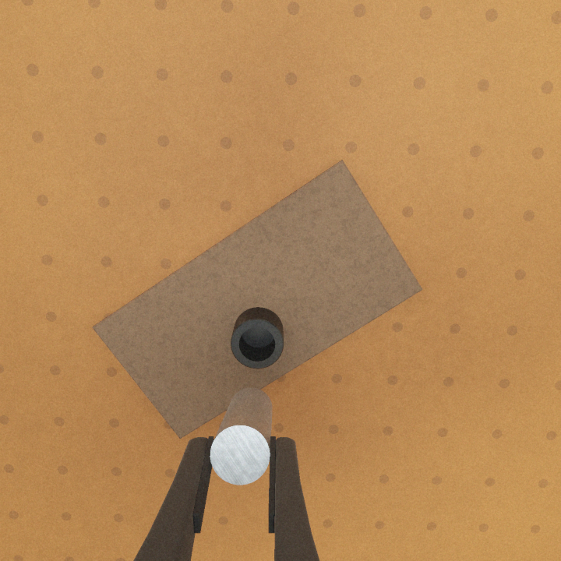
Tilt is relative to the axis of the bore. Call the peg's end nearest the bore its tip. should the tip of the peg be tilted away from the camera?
no
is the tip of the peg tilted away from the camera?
yes
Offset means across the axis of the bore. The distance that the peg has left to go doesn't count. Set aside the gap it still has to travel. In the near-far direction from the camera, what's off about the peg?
It's too far from the camera.
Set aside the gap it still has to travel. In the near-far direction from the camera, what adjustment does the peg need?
Move it nearer the camera.
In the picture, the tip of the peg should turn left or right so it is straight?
left
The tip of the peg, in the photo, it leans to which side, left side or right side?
right
